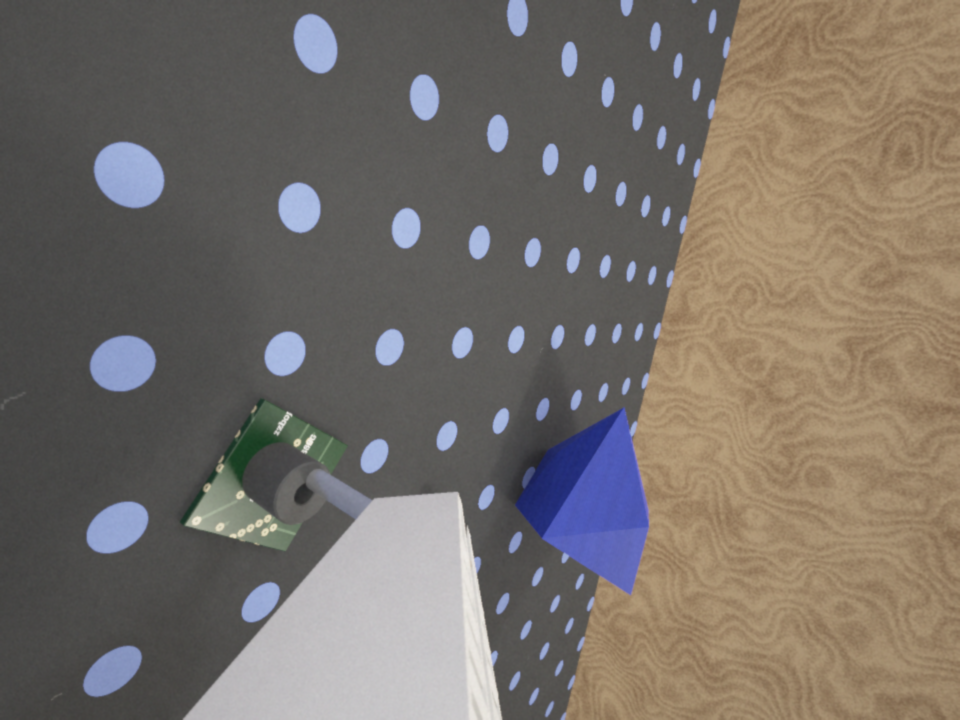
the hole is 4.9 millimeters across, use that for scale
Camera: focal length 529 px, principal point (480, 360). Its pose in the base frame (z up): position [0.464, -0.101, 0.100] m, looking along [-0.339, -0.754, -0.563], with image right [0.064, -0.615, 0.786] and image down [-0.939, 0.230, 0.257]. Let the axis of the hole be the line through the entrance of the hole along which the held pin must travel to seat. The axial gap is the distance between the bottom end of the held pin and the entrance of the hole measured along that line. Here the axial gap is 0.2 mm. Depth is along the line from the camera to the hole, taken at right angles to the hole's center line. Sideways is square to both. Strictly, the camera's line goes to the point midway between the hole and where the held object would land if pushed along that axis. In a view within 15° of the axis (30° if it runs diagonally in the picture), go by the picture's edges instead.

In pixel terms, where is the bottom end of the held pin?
(315, 478)

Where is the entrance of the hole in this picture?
(304, 493)

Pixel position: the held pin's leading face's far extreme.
(321, 483)

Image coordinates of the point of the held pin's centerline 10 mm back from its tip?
(345, 497)

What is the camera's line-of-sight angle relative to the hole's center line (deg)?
46

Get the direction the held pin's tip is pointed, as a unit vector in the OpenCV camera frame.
[-0.78, -0.26, 0.56]

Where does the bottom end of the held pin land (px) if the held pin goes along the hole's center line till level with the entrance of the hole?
(314, 478)

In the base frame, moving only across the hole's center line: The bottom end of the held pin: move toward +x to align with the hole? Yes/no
No

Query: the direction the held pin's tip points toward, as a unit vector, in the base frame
[0.00, 0.00, -1.00]

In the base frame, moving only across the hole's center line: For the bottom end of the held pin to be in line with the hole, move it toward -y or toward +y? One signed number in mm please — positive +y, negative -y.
2.6

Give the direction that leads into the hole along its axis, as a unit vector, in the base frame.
[0.00, 0.00, -1.00]

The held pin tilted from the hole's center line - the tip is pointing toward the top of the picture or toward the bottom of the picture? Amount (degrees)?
0 degrees

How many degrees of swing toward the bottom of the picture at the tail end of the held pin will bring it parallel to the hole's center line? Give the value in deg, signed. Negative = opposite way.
0

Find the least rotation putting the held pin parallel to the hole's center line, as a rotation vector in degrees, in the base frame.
[0, 0, 0]
